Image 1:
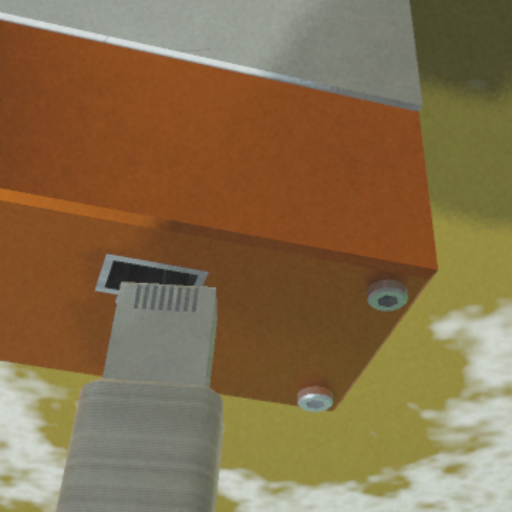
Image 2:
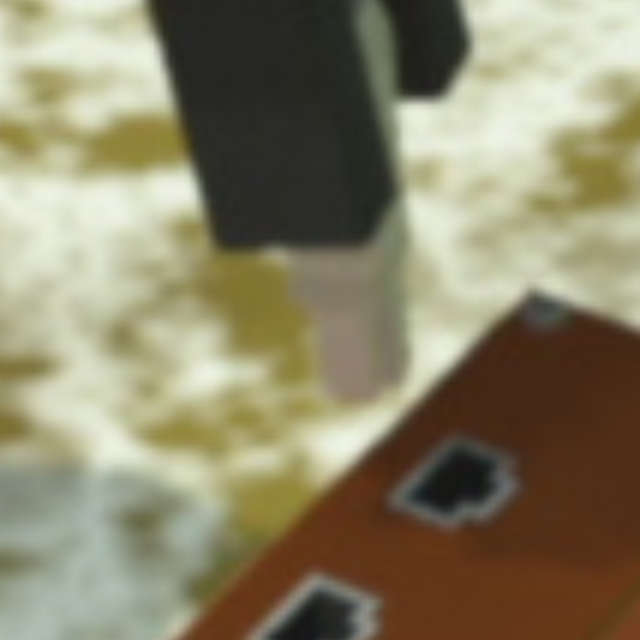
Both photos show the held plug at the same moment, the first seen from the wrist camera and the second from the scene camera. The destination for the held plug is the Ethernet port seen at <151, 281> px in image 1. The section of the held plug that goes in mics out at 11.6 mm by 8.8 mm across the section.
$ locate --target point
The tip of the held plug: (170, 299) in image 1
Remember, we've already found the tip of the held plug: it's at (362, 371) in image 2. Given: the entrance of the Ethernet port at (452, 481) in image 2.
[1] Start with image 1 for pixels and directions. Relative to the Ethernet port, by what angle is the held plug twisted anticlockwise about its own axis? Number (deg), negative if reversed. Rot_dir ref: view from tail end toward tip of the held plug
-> 16
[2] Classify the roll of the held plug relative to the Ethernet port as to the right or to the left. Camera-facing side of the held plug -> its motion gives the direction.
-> Left
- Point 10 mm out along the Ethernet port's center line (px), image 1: (145, 343)
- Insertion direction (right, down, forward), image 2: [0.01, 0.84, 0.54]
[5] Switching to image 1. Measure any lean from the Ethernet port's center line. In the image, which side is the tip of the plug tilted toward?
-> Right
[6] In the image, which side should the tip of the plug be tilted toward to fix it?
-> Left
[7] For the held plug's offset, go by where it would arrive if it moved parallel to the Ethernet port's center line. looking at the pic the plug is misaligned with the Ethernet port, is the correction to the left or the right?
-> to the left
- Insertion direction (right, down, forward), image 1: [0.01, -0.76, 0.65]
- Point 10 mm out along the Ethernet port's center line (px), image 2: (450, 414)
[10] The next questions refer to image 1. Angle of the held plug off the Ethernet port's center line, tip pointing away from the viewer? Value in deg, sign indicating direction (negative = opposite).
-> 2
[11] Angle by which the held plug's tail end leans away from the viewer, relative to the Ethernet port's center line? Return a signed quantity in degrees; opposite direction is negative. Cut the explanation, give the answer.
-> -2
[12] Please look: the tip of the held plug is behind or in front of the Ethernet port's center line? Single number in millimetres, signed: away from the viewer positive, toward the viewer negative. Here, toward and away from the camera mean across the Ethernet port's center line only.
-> -12
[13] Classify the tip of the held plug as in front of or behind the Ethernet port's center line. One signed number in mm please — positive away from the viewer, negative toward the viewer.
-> -12
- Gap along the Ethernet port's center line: 11 mm
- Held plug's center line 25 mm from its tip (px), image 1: (141, 488)
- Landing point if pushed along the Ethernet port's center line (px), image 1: (175, 229)
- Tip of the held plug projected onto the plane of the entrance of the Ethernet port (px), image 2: (365, 444)
